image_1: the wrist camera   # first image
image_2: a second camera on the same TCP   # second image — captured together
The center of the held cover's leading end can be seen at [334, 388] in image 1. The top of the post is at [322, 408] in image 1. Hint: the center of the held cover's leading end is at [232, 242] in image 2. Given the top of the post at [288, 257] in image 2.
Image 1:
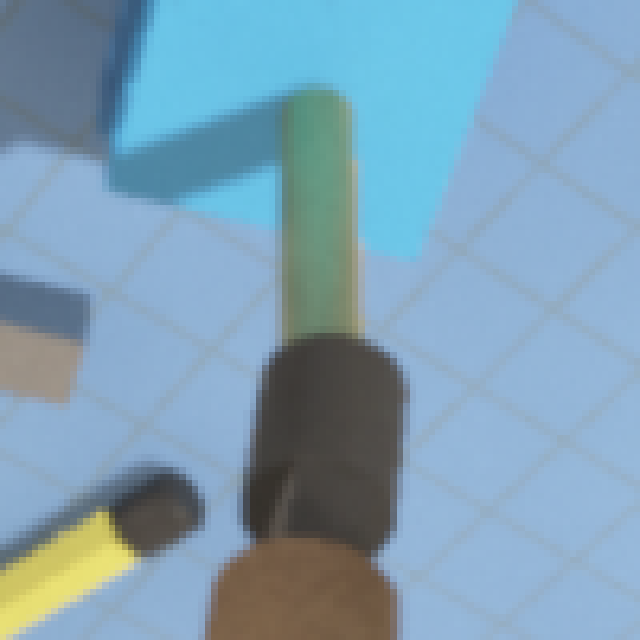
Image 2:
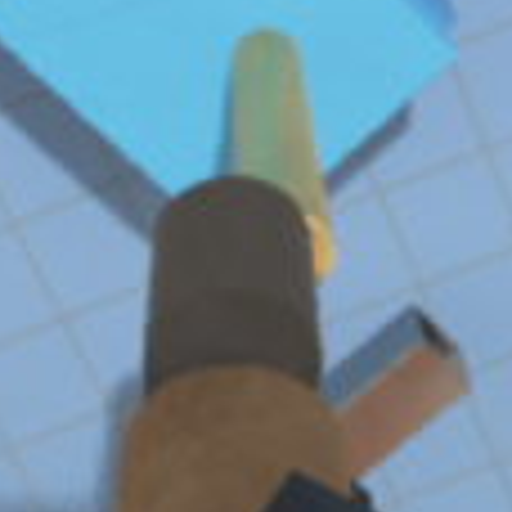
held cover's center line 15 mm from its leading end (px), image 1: [317, 516]
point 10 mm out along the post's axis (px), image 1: [324, 487]
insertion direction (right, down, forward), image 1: [0.01, -0.69, 0.73]
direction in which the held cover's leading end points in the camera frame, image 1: [0.11, -0.71, 0.70]
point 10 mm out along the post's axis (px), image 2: [296, 320]
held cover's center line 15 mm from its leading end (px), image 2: [232, 364]
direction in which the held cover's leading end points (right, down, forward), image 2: [-0.05, -0.42, 0.91]
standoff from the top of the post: 4.4 mm
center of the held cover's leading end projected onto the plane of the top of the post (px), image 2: [230, 216]
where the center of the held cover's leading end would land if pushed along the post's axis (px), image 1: [333, 354]
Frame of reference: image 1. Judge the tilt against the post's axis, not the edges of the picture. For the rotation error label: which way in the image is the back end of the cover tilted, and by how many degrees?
Left, 6°
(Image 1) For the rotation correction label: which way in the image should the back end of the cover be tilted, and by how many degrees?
Right, 6°
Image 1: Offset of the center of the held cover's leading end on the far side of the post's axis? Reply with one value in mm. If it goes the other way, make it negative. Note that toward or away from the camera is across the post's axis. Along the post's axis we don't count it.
-5.7
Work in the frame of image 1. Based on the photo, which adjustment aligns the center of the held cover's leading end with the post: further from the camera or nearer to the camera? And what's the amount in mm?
5.7 mm further
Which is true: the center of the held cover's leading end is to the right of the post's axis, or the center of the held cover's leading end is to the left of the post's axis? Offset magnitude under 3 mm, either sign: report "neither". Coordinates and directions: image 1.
neither
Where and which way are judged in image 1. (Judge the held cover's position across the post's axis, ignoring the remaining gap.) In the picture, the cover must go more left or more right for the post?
More left
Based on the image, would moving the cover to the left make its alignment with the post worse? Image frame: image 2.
Yes
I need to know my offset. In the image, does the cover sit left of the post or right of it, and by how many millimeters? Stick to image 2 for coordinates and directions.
Left of it, 4.3 mm
